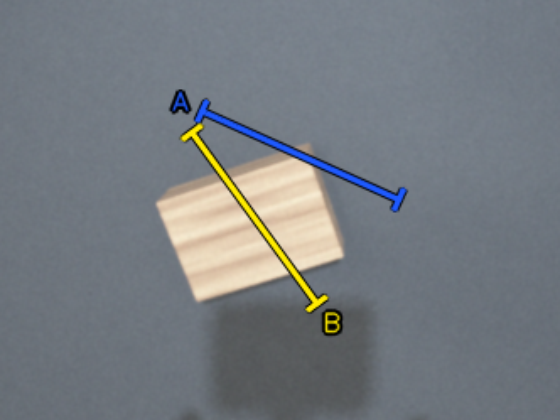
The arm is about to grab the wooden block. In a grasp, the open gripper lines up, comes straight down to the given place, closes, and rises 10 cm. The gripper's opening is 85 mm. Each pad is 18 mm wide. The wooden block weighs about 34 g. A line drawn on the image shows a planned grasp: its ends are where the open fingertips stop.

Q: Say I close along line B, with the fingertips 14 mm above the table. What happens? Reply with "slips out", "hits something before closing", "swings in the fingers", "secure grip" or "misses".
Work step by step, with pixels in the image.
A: Open fingertips: [191, 132] and [316, 303]
Way in: clear.
The fingers overlap it by 8 mm from their tips.
Width at the pads: 48 mm
Once gripped, the pads press on it about 15° from head-on.
Weight: about 34 g
Center of mass: [254, 221], 2 mm horizontally from the middle of where it's gripped
The pads can hold that.
Answer: secure grip
